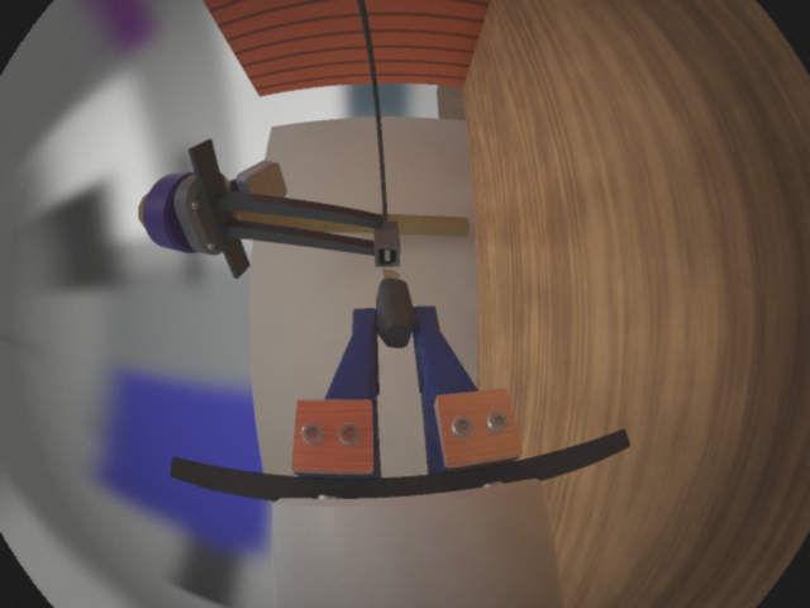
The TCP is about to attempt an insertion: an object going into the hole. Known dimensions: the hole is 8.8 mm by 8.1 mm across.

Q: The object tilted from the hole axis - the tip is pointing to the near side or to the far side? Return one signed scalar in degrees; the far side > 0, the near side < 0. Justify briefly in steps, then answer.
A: If it were straight, the object would be seen about 41° from end-on
It's seen about 30° from end-on
Its back end leans 41 - 30 = 11° to the near side, so its tip points to the far side
=> 11
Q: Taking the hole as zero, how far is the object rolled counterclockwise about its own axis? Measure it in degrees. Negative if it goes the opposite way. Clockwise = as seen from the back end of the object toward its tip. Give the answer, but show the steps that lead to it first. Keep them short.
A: Across its tip, its midline runs from [380, 276] to [397, 279]
Matched to the hole, that would run from [380, 278] to [397, 277]
So it's rolled about 14° clockwise
=> -14
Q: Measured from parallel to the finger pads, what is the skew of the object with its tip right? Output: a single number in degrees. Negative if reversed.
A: -2
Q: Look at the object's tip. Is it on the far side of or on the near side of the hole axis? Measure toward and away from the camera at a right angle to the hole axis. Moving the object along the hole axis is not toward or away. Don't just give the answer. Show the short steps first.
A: Tip at [389, 277], hole at [387, 256]
Gap along the axis ≈ 20.5 mm
Pushed straight in, it lands at [387, 249]
Its miss has a component of 7.7 px to the near side
Scale that way ≈ 1.7 px/mm
Offset = 7.7 / 1.7 = 4.5 mm
=> Near side
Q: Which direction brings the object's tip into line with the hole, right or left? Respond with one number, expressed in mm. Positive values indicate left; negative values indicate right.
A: 0.2
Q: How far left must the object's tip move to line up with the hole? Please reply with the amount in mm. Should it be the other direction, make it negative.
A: 0.2
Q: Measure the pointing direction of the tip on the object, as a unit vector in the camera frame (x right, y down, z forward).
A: [-0.12, -0.57, 0.81]
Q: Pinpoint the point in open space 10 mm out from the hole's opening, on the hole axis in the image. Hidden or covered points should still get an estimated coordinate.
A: [388, 270]
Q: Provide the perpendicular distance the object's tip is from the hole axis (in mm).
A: 4.5
